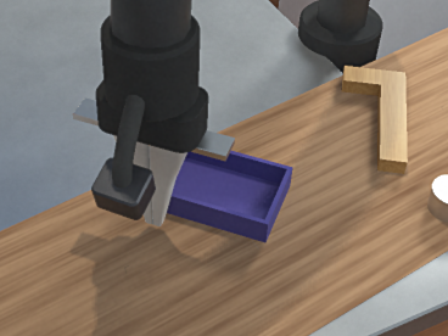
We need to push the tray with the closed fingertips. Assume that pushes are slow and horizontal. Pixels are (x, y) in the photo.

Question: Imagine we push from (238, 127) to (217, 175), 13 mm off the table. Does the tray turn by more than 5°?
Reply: No.
